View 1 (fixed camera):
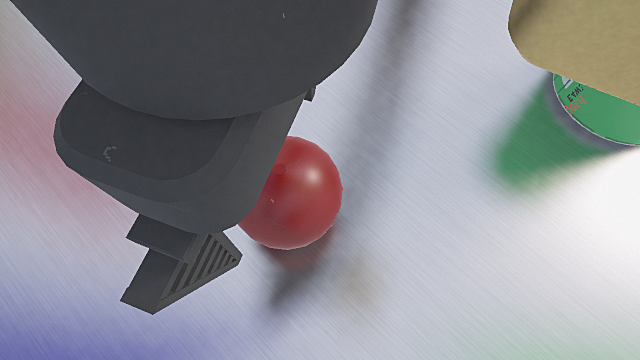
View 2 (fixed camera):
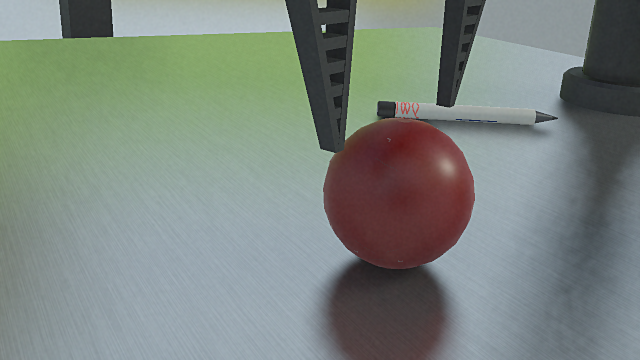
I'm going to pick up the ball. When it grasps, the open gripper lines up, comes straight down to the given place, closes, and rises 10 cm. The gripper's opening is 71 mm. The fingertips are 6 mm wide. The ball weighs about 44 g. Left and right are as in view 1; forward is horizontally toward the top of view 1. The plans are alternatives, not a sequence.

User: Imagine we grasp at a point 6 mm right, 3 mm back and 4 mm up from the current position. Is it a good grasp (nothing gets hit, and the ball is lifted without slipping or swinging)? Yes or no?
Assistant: No

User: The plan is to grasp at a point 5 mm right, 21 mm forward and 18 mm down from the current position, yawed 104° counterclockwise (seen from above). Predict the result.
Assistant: It slips out as the fingers close.

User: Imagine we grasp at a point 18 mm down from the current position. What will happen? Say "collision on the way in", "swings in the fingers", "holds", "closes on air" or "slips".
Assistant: holds

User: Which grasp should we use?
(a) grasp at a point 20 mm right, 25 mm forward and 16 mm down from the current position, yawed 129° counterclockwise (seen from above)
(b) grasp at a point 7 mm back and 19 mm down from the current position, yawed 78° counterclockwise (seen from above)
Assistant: (b)
